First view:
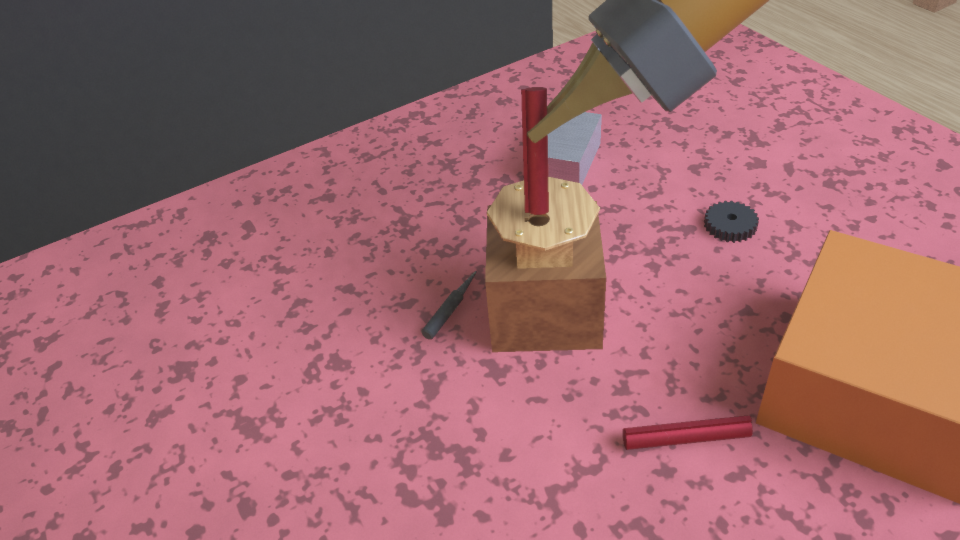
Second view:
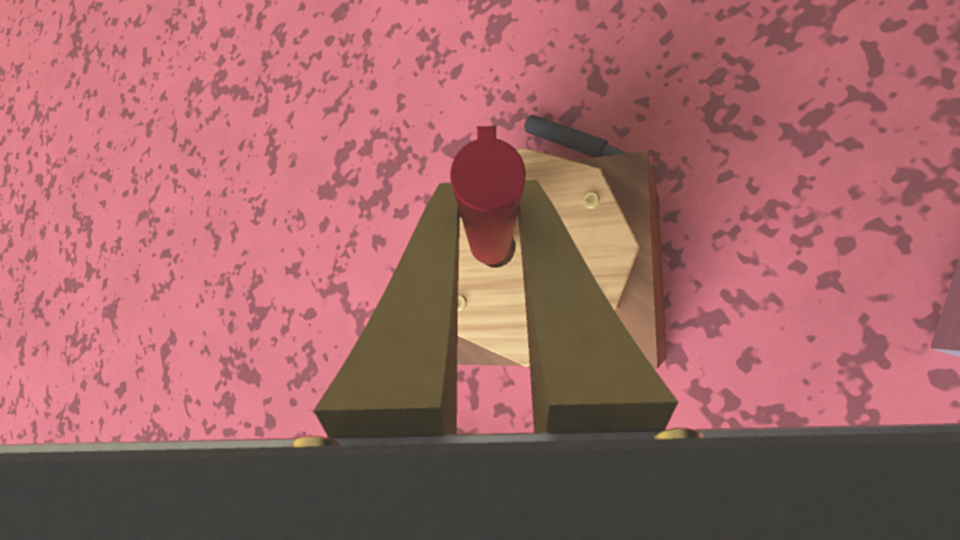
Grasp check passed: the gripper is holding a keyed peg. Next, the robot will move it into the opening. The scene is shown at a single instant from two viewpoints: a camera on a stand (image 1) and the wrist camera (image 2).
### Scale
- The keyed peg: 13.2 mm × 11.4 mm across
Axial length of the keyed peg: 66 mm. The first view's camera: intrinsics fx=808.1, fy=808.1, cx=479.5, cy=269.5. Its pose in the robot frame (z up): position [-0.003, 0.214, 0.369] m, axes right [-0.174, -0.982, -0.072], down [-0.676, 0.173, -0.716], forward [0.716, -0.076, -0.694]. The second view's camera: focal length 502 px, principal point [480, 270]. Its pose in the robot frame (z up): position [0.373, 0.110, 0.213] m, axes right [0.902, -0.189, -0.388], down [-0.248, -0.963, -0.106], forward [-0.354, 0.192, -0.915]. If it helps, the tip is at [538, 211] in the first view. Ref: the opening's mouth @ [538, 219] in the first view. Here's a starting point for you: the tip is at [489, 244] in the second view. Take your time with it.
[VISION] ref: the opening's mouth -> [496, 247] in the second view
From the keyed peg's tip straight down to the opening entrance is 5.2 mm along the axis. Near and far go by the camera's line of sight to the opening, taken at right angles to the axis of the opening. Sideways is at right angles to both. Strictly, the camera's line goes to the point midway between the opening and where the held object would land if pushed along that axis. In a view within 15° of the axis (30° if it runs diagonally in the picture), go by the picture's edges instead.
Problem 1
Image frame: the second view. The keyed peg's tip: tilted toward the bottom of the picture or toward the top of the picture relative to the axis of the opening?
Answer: down

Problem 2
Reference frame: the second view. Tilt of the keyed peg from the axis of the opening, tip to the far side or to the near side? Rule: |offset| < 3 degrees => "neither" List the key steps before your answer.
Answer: Tip at [489, 244]
50 mm back along its center line: [488, 200]
If it were straight, that would be at [391, 204]
The difference has a component of 78.7 px to the near side
At about 4.69 px/mm, that's 78.7 / 4.69 = 16.8 mm
Its back end leans asin(16.8 / 50) = 20° that way, so its tip points to the far side
Answer: far side
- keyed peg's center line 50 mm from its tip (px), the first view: [536, 120]
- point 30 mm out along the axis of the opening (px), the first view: [537, 175]
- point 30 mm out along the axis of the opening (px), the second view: [450, 228]
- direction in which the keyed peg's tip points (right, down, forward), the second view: [0.02, 0.11, 0.99]
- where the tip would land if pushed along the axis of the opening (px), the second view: [496, 247]
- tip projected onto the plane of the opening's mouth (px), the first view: [538, 219]
